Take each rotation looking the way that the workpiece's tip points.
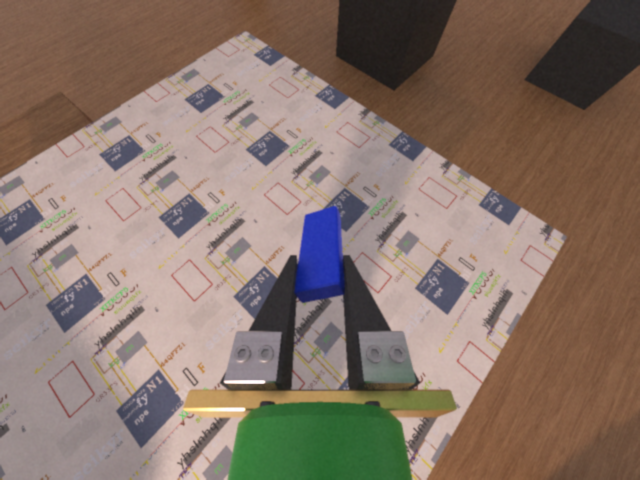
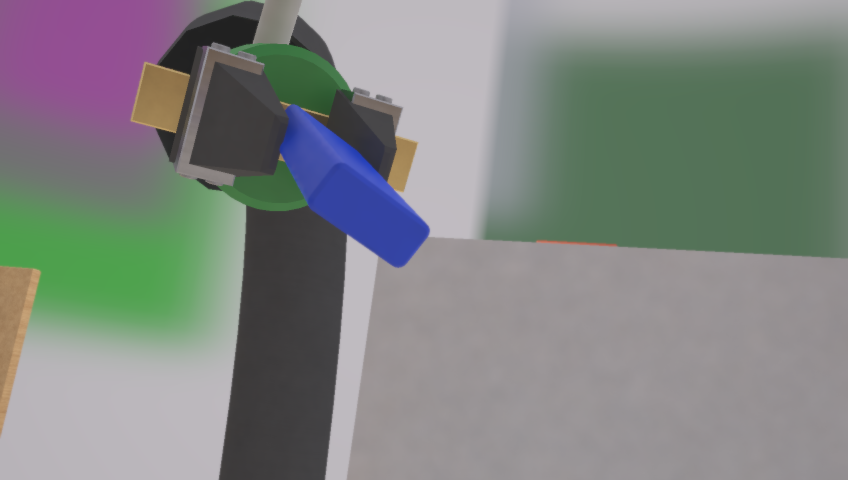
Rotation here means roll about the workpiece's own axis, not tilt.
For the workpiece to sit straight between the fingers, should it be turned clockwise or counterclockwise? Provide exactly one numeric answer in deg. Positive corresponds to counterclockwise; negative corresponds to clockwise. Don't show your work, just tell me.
-21

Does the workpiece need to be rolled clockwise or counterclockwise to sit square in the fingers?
clockwise
